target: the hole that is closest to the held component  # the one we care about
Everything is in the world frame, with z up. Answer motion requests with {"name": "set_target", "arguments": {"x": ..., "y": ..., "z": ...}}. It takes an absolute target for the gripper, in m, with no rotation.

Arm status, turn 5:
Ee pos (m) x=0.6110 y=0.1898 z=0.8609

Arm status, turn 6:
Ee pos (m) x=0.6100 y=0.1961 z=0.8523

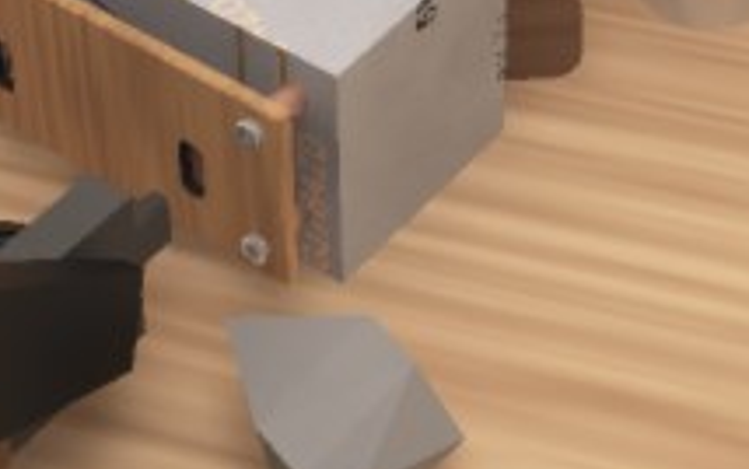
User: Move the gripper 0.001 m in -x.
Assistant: {"name": "set_target", "arguments": {"x": 0.6090, "y": 0.1961, "z": 0.8523}}
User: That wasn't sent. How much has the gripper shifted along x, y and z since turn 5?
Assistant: x=-0.0010 y=0.0063 z=-0.0086
